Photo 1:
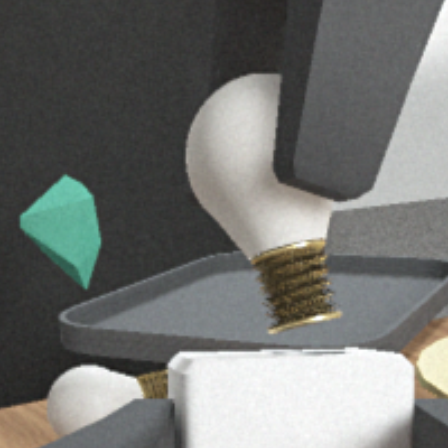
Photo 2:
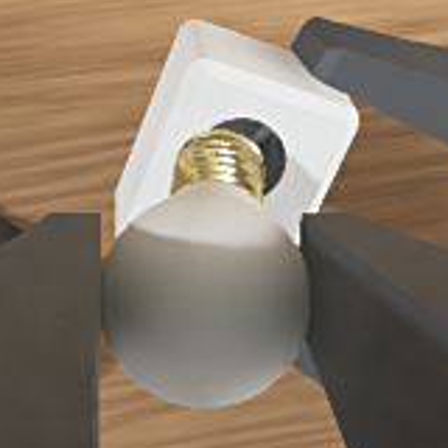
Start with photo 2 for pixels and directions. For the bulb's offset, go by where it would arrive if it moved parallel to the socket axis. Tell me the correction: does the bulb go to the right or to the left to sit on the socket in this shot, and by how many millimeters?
To the right, 3 millimeters

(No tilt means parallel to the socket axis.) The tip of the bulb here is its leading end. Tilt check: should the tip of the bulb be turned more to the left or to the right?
left

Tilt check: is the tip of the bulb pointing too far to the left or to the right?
right

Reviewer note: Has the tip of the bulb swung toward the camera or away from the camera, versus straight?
The tip has swung 7° toward the camera.

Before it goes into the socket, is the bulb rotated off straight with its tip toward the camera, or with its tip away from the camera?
It's rotated with its tip toward the camera.

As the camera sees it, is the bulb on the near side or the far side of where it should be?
the near side

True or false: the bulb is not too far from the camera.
True

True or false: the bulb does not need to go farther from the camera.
False
